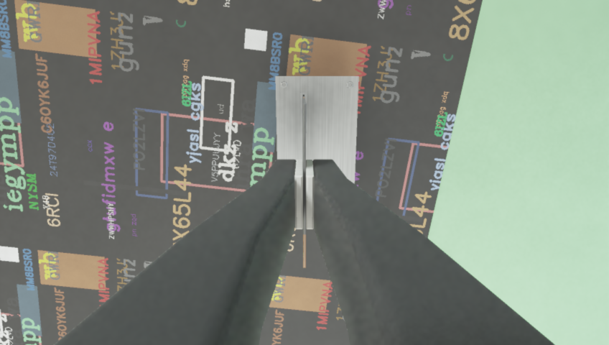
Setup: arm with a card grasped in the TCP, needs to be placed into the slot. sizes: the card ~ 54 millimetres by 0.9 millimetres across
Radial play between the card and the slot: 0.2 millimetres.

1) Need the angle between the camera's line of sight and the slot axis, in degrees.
8°
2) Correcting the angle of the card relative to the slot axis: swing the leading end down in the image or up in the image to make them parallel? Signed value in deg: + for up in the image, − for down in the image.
0
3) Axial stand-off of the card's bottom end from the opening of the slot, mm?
Can't tell exactly from nearly end-on: about 25 to 48 mm. A side view would help.
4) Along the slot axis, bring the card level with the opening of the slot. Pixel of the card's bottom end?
[303, 137]
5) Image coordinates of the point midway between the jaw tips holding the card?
[304, 181]
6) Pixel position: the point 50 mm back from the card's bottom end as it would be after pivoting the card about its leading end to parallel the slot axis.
[303, 165]
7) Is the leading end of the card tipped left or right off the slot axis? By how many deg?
0°
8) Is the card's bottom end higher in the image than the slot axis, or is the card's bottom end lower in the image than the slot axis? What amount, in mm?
lower, 0.1 mm
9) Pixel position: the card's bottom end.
[303, 144]
